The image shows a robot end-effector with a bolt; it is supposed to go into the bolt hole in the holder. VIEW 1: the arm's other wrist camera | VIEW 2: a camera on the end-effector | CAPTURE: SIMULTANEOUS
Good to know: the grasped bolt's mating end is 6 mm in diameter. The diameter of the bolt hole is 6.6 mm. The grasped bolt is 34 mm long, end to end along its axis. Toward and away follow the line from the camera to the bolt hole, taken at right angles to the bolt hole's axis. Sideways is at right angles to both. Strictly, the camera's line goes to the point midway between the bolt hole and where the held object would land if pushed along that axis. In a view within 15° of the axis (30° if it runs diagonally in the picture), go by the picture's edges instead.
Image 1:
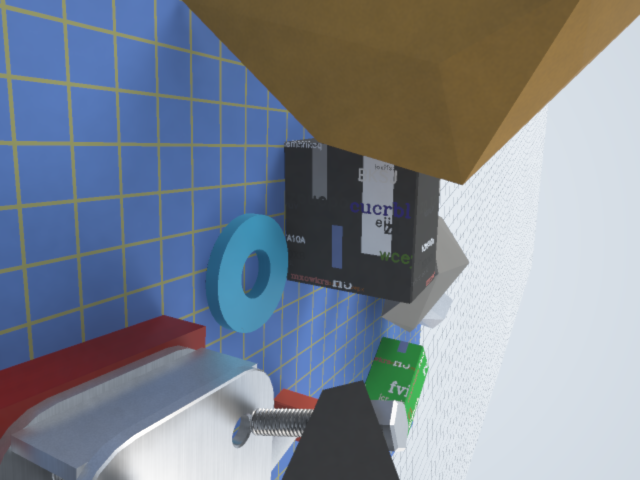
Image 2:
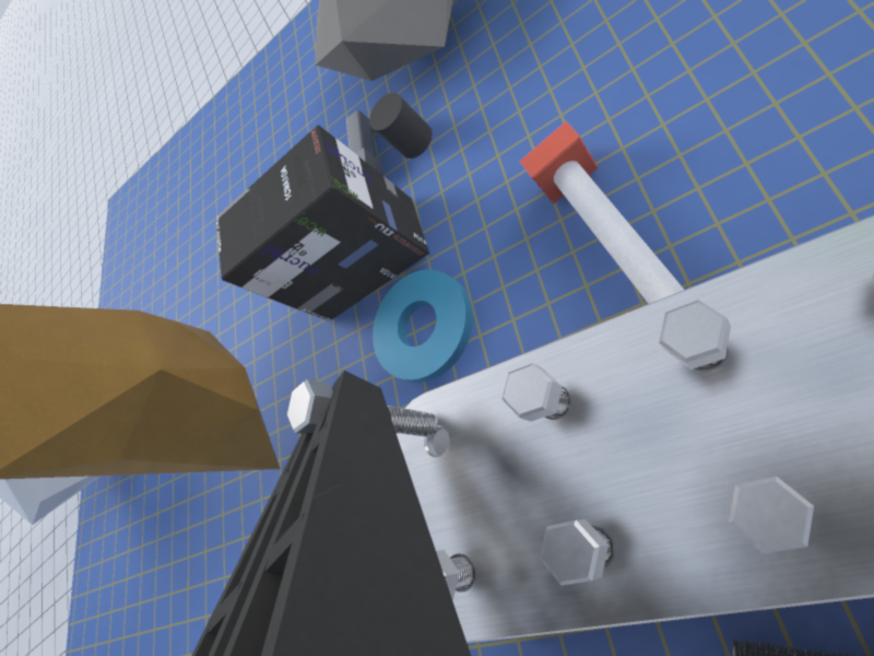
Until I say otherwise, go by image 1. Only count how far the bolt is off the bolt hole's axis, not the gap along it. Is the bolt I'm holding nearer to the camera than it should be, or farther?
It's farther than it should be.

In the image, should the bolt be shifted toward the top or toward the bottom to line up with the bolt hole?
Toward the bottom

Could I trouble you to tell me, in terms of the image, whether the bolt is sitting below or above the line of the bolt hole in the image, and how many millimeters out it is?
Above, 2.7 mm

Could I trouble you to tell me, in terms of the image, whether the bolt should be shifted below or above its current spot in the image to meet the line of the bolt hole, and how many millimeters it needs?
Below, 2.7 mm

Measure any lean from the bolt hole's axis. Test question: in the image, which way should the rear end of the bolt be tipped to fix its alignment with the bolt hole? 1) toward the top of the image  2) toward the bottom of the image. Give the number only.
2

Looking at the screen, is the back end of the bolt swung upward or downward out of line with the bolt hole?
upward

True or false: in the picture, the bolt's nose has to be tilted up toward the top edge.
True
